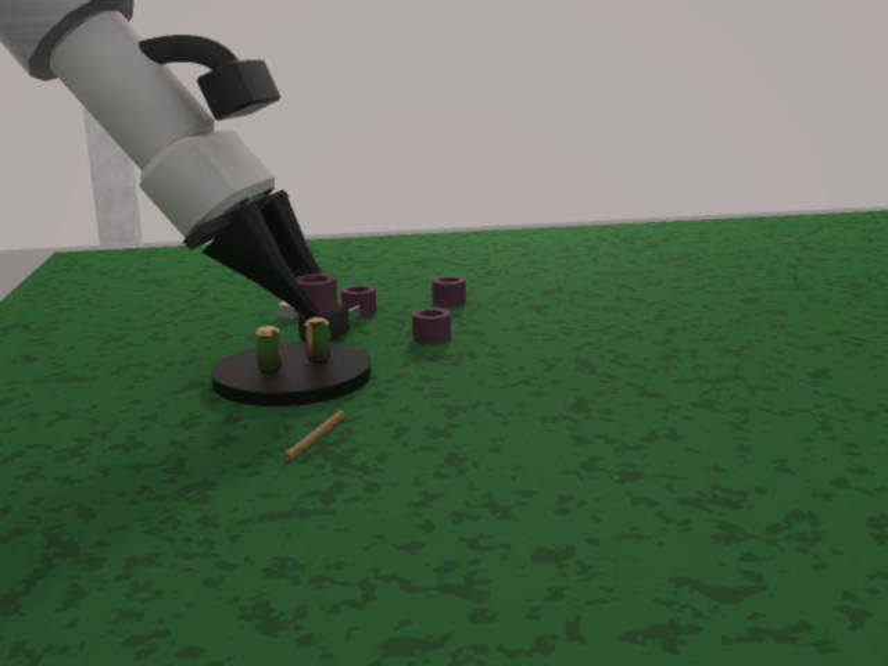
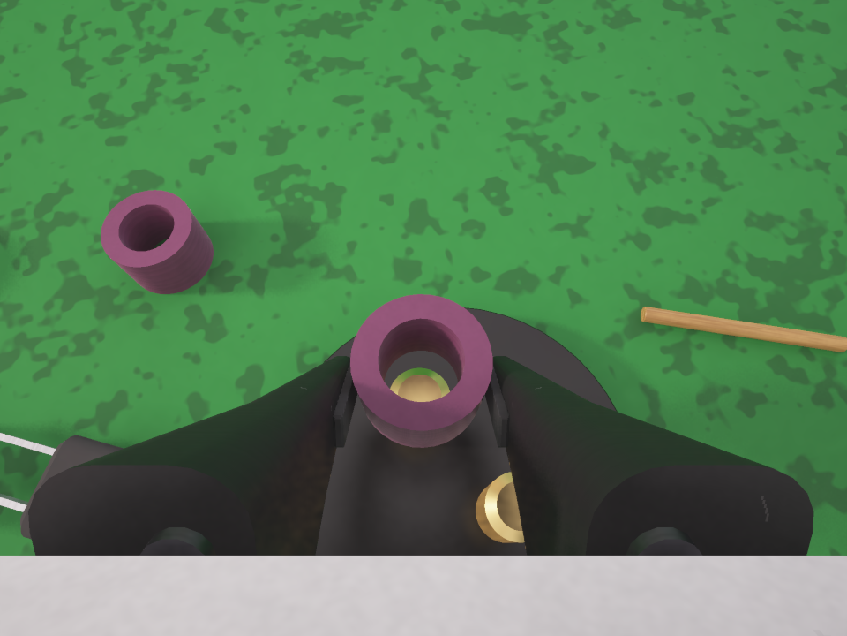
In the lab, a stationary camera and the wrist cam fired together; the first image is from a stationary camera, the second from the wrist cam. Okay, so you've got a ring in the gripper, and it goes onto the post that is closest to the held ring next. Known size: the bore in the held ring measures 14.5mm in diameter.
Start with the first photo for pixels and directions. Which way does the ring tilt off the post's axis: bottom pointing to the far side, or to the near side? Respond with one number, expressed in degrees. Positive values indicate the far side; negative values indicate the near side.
0
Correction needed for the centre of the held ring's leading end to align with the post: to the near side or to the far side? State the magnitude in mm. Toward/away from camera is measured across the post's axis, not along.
0 mm
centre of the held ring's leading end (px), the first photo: [316, 309]
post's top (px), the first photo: [316, 319]
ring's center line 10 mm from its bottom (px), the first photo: [315, 291]
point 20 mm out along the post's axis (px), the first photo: [314, 284]
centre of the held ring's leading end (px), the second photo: [420, 385]
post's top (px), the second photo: [419, 395]
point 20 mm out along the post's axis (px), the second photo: [419, 366]
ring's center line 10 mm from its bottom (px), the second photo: [421, 371]
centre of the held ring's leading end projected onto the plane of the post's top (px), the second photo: [420, 393]
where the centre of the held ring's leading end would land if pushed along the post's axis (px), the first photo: [317, 320]
